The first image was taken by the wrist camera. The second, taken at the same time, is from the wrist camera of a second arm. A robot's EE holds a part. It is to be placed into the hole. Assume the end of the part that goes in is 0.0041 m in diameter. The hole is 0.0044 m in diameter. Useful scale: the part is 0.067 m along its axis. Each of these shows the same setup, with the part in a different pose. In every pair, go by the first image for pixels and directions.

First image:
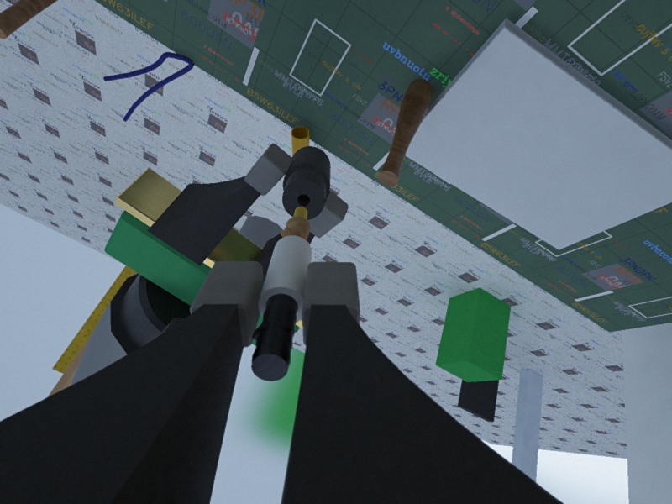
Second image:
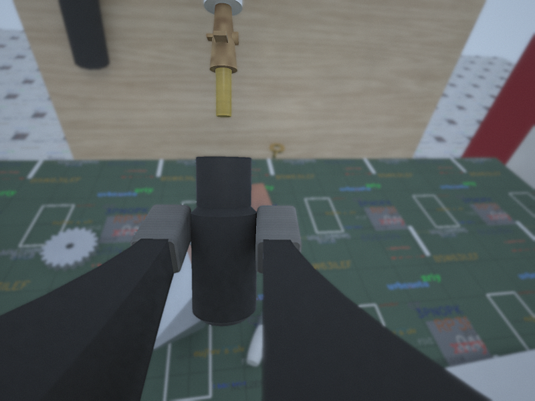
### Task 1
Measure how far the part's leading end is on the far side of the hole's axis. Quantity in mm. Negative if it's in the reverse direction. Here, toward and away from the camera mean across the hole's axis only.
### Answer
0.0
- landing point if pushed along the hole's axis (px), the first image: [303, 200]

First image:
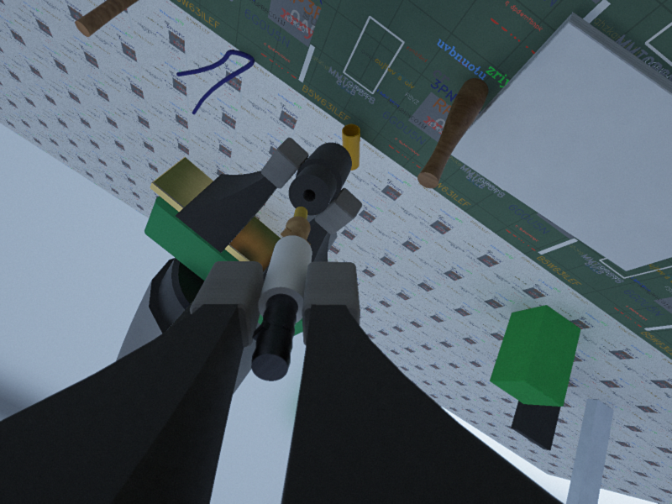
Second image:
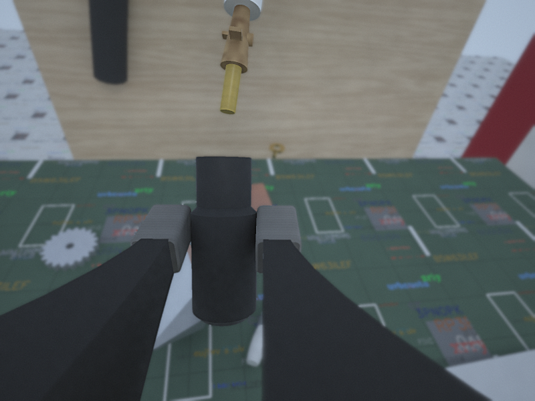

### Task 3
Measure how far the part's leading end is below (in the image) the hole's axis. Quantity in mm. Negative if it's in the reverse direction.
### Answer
+1.5
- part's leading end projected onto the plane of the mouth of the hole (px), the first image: [309, 199]
